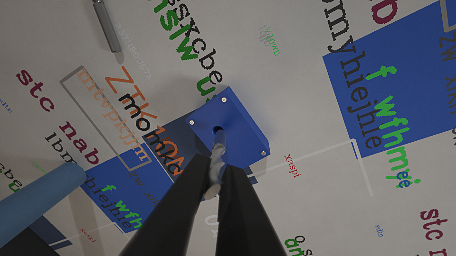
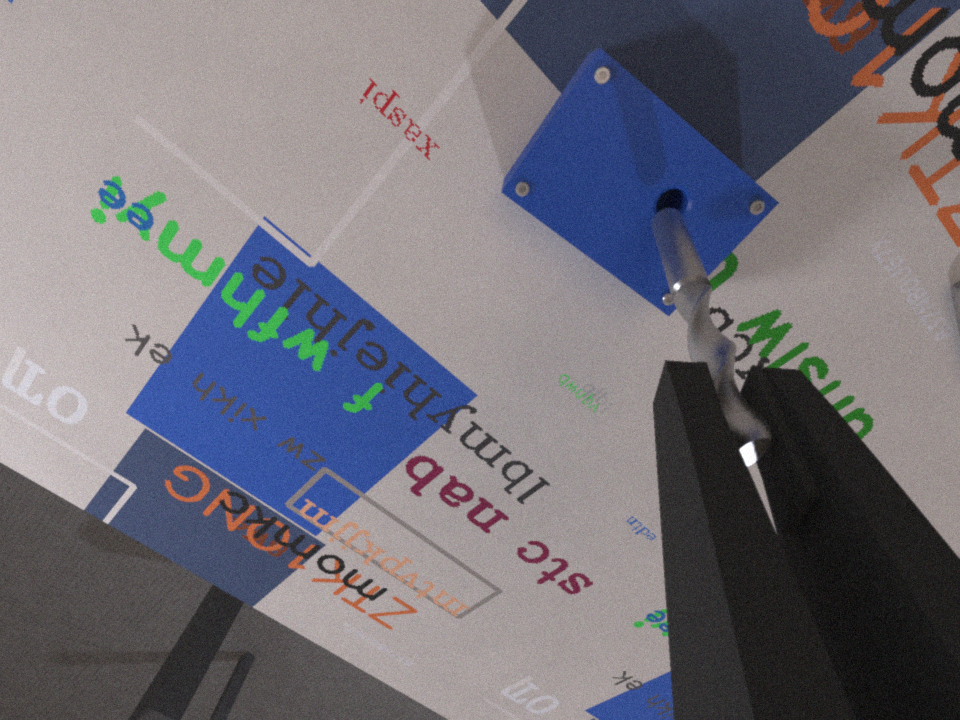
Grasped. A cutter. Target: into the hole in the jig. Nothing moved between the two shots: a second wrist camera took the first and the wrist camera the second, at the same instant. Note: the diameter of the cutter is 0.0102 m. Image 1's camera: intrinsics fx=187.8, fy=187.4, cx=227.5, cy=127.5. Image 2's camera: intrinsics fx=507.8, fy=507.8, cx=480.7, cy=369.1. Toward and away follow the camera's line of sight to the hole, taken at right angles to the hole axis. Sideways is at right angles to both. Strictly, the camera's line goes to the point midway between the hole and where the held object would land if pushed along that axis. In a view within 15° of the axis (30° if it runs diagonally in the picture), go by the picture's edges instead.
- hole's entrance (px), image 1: (217, 131)
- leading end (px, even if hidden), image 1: (220, 134)
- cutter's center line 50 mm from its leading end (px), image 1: (218, 151)
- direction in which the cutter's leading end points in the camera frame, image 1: [0.00, -0.22, 0.98]
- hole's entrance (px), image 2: (672, 205)
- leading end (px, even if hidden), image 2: (666, 221)
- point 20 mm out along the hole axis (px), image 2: (688, 217)
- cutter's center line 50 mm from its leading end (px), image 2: (694, 299)
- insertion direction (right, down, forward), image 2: [0.07, -0.48, 0.87]
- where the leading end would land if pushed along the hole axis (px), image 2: (659, 214)
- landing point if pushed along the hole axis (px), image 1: (222, 130)

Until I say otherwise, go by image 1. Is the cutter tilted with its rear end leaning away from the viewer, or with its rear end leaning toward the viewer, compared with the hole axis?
toward

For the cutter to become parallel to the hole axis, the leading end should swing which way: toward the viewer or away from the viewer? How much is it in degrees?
toward, 11°

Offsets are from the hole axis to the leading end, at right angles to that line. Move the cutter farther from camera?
Yes

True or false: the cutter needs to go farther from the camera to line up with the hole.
True

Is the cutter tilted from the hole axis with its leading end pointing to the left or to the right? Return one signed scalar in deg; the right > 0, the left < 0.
-3

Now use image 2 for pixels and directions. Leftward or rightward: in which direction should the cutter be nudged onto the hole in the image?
Rightward

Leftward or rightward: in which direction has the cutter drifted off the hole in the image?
Leftward
